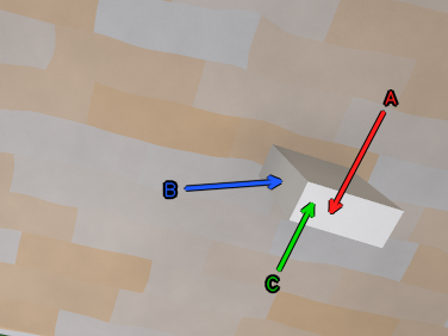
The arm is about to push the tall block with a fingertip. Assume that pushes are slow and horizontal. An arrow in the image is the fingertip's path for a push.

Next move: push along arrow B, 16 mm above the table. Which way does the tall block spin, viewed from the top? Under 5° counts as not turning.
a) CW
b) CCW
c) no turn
c
